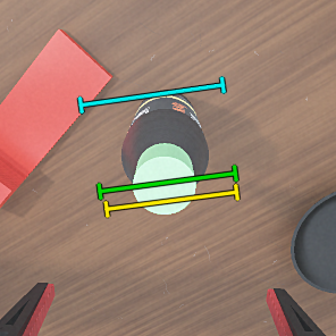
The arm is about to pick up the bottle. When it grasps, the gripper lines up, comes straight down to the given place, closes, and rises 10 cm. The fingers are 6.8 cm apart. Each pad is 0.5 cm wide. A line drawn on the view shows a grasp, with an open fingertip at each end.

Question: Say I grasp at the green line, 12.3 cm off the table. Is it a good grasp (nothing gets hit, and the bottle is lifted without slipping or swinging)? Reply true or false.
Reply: true
